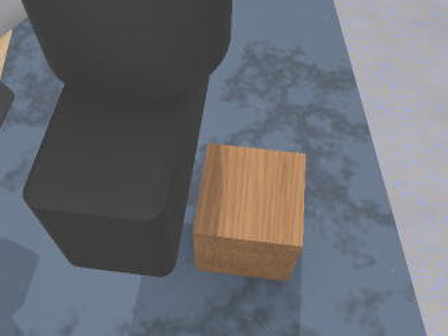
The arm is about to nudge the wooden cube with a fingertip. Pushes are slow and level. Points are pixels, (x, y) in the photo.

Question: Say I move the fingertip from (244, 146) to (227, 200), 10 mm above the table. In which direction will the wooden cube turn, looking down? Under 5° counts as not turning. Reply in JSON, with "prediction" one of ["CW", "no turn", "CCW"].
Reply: {"prediction": "CCW"}

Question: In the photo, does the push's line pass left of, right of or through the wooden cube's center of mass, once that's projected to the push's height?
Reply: Left of it

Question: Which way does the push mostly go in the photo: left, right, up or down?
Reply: down
